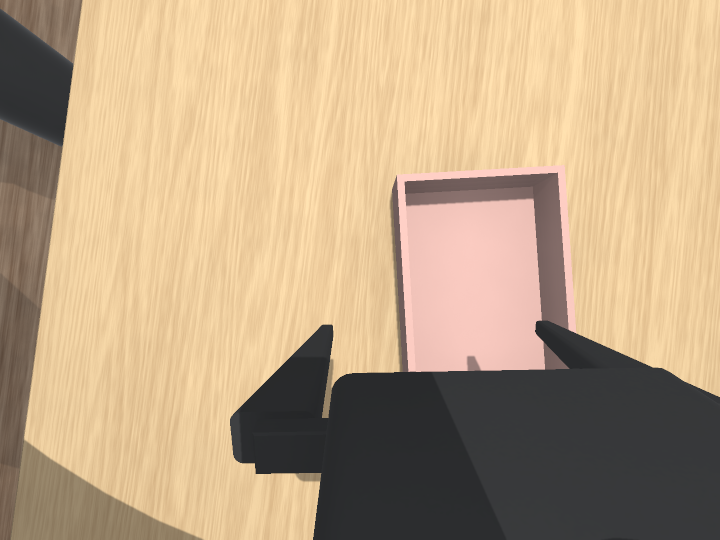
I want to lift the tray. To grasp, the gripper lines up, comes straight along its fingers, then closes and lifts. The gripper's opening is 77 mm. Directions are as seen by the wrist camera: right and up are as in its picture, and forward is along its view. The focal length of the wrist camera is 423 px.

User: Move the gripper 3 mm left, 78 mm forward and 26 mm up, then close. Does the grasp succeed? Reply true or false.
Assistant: true

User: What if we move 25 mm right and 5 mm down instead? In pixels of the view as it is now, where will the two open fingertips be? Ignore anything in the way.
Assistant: (399, 344) and (601, 341)

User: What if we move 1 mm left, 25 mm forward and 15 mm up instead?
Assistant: (334, 288) and (509, 284)

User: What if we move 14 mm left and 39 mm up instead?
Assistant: (295, 229) and (497, 225)

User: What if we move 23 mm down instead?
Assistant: (333, 391) and (535, 388)
